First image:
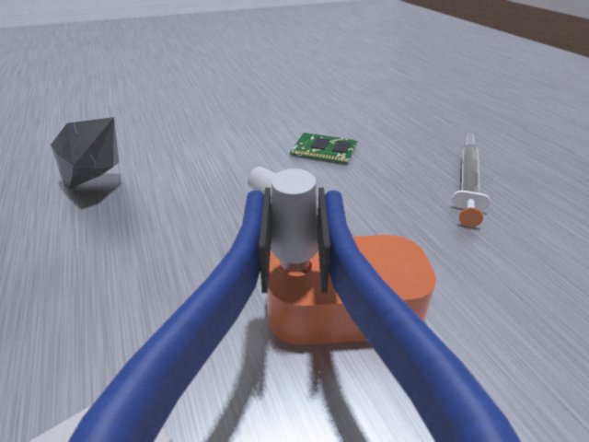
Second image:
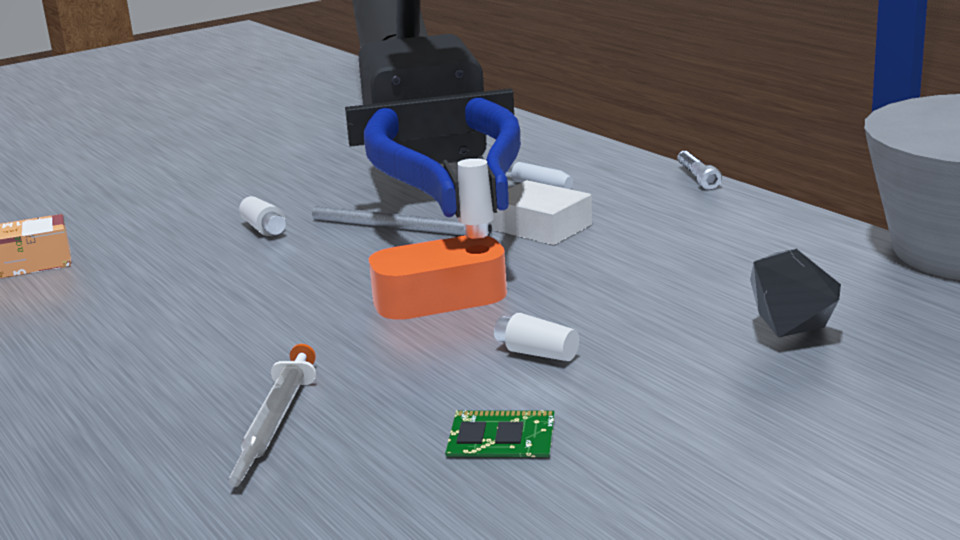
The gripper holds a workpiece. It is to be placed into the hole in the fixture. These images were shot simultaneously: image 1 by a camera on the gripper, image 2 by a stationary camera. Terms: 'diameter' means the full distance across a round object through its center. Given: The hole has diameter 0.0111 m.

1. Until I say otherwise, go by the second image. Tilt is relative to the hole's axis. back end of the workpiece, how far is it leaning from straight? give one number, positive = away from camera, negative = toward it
+3°
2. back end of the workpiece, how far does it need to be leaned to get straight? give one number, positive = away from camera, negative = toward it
-3°
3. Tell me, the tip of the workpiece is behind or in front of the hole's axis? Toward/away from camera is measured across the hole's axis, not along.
behind
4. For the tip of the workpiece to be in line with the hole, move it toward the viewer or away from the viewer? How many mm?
4.1 mm toward
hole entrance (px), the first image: (296, 265)
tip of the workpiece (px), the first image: (294, 261)
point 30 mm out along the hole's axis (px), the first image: (297, 197)
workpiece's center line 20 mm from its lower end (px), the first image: (294, 217)
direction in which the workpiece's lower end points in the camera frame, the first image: [0.01, 0.76, 0.64]
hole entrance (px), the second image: (477, 249)
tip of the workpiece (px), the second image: (476, 234)
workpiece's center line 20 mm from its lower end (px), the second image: (474, 193)
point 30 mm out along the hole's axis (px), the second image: (473, 187)
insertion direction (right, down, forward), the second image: [0.06, 0.92, 0.39]
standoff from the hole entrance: 5.7 mm
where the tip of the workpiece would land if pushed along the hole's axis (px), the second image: (477, 246)
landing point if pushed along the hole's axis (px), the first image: (294, 273)
